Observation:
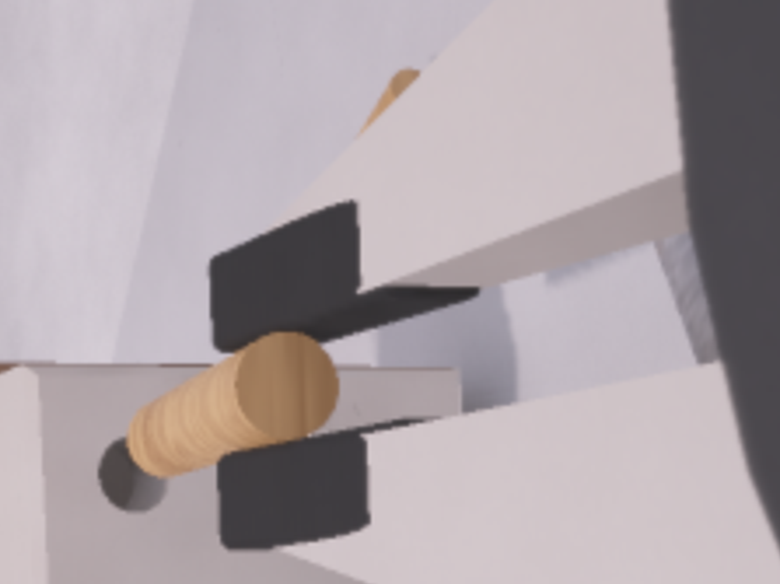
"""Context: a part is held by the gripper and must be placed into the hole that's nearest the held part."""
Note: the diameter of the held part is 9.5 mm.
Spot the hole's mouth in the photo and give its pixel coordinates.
x=134, y=474

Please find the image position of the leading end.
x=166, y=438

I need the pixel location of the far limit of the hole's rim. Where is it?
x=169, y=466

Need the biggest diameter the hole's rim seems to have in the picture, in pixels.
78

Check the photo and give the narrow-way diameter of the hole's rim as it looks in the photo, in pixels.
72

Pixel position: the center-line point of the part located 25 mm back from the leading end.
x=206, y=420

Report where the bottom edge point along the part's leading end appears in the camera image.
x=174, y=476

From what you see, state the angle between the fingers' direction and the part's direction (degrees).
12

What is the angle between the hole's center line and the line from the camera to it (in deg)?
21

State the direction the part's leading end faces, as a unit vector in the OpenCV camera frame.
[-0.21, -0.05, 0.98]

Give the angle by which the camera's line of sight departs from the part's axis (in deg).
11

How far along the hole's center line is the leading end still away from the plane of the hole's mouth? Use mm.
15.2 mm

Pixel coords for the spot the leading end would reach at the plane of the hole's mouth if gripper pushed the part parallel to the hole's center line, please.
x=122, y=448

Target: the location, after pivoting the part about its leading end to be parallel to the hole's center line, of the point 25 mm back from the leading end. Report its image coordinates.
x=250, y=418

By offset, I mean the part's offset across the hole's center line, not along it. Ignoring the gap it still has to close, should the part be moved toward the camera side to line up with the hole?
No

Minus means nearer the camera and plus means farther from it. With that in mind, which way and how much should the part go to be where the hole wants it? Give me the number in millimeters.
+0.9 mm

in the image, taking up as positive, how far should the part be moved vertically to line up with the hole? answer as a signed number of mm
-3.6 mm

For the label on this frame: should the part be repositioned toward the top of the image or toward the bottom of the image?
Bottom

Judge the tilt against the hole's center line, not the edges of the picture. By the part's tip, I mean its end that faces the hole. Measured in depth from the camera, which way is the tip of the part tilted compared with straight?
Away from the camera

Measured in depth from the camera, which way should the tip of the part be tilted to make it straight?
Toward the camera
